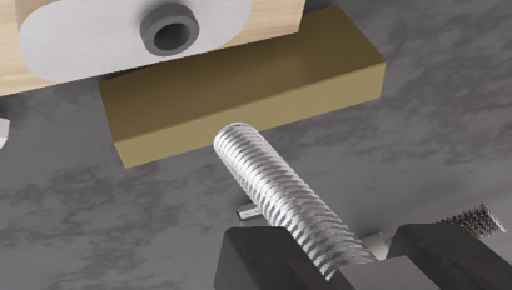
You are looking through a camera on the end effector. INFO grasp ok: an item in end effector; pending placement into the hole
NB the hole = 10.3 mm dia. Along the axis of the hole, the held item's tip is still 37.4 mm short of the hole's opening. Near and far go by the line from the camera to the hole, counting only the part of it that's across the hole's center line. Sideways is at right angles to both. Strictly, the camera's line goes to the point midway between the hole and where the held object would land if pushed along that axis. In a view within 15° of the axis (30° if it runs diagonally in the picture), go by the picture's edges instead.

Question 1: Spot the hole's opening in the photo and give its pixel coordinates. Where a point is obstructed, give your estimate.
[171, 37]

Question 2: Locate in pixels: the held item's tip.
[234, 139]

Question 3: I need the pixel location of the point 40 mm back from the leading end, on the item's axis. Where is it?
[343, 270]

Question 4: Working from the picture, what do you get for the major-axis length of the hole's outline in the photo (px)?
38 px

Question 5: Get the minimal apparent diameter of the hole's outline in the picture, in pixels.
25 px

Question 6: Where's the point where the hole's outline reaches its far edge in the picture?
[177, 48]

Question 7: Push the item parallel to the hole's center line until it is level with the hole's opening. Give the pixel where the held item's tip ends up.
[184, 35]

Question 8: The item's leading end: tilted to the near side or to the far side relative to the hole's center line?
far side

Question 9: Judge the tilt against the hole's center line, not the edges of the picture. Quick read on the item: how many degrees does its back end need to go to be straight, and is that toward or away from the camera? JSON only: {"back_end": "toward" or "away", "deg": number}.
{"back_end": "away", "deg": 20}

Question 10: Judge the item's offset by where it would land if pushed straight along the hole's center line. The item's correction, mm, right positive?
-3.1 mm

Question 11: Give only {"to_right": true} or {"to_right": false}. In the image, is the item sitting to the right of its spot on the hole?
{"to_right": true}

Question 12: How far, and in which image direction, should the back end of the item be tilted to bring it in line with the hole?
8° to the left
